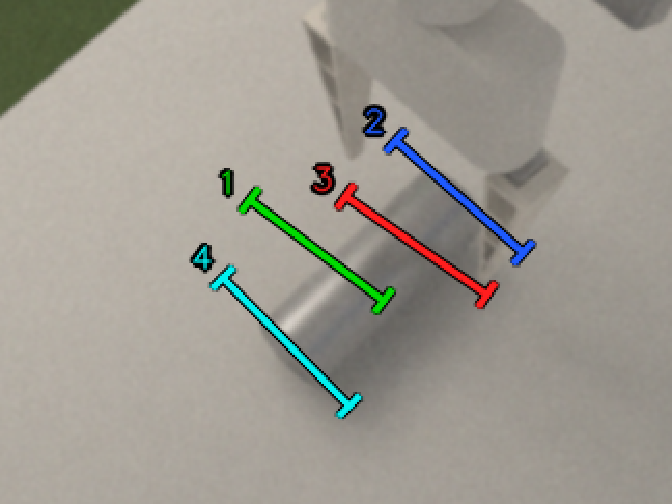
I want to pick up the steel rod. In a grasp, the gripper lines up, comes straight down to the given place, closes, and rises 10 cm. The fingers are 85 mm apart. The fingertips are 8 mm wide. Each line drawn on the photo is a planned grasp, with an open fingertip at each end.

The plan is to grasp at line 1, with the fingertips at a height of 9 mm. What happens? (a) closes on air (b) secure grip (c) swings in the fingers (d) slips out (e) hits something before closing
e
